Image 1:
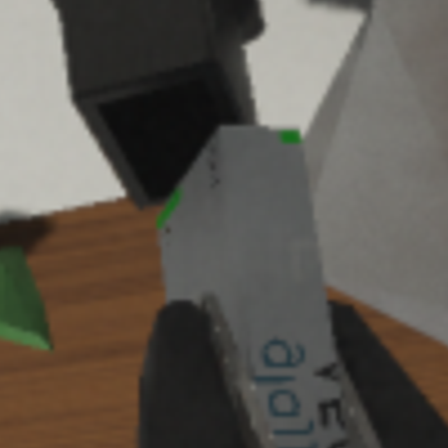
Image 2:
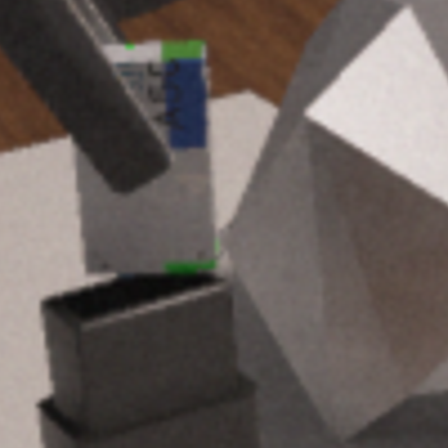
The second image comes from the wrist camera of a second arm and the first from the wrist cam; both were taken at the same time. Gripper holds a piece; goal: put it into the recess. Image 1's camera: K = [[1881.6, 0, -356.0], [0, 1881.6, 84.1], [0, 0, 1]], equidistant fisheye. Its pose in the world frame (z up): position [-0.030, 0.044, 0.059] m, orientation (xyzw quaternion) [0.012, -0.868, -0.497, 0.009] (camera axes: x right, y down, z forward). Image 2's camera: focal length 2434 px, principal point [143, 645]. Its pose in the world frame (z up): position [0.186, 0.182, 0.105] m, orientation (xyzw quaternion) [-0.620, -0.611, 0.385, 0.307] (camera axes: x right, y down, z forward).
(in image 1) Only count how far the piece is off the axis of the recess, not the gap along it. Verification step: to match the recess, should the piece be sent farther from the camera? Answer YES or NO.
NO
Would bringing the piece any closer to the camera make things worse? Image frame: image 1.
No
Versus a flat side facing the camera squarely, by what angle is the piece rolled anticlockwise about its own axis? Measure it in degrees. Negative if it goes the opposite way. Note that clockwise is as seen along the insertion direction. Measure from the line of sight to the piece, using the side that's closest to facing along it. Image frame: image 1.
-22
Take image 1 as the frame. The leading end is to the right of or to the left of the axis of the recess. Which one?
right
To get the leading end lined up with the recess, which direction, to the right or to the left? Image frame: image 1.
left
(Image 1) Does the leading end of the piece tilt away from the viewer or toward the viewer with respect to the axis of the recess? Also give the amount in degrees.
1 degree toward
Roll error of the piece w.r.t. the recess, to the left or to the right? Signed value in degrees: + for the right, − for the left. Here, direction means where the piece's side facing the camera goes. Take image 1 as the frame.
30
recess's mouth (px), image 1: [175, 143]
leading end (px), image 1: [225, 173]
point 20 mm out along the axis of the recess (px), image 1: [212, 404]
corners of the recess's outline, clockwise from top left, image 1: [94, 104], [203, 78], [248, 179], [149, 201]
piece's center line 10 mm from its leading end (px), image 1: [243, 300]
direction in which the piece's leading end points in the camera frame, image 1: [0.00, -0.88, 0.48]
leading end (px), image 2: [152, 263]
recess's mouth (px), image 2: [134, 290]
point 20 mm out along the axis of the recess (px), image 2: [115, 122]
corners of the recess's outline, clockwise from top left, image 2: [54, 298], [184, 261], [215, 281], [82, 320]
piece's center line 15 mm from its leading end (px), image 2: [142, 139]
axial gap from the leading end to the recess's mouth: 1 mm
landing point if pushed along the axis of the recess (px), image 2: [153, 274]
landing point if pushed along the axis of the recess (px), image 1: [222, 157]
